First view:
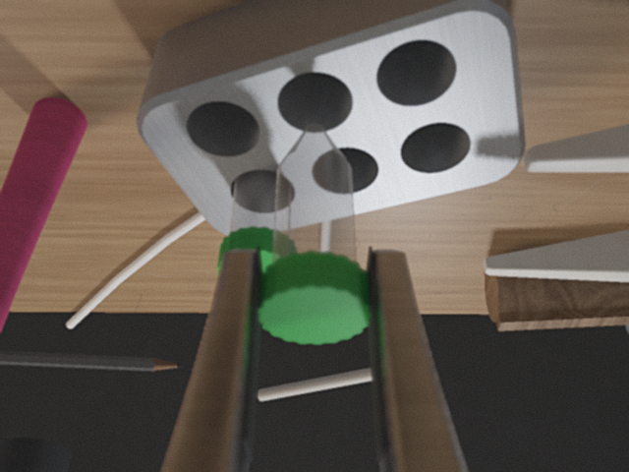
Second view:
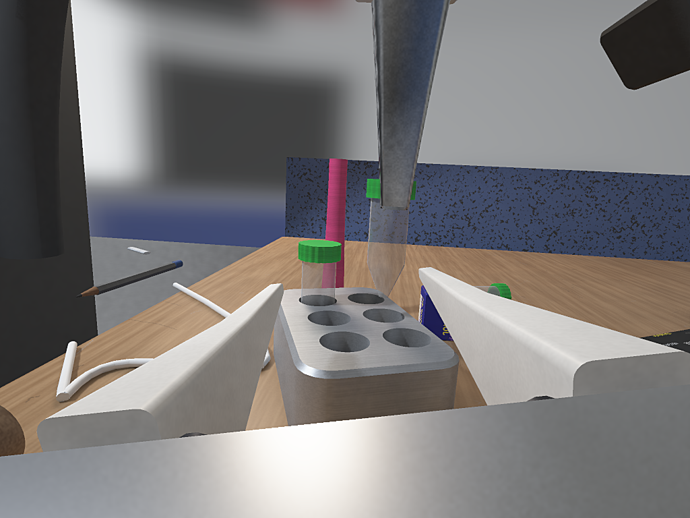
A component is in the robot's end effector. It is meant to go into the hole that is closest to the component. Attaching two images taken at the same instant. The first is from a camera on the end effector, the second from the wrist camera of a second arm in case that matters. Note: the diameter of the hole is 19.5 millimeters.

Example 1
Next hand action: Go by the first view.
It's lined up and straight, so guide it straight in.

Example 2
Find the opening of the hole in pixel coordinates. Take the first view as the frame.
[315, 104]

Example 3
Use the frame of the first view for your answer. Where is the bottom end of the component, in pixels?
[314, 129]

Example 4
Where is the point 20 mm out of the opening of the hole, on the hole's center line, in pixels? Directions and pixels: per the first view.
[315, 159]

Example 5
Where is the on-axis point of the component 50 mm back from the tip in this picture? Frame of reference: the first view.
[314, 305]

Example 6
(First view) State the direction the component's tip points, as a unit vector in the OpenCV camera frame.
[0.00, -0.79, 0.62]

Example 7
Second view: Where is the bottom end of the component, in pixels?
[383, 296]

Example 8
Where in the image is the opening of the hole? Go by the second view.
[383, 315]

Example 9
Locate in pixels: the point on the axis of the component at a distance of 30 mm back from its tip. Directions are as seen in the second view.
[388, 232]

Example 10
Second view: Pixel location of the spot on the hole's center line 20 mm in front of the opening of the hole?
[386, 273]

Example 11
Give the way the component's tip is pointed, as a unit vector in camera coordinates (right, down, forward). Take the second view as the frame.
[-0.05, 0.98, 0.19]

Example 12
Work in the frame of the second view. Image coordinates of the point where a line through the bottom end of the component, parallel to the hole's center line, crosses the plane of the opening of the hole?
[382, 314]

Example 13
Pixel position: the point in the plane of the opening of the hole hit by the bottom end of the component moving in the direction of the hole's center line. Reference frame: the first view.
[314, 106]

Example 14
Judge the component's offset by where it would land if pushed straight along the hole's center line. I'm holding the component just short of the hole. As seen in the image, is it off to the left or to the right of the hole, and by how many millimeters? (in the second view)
To the left, 0.7 mm

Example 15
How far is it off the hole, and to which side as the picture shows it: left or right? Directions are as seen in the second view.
0.7 mm to the left
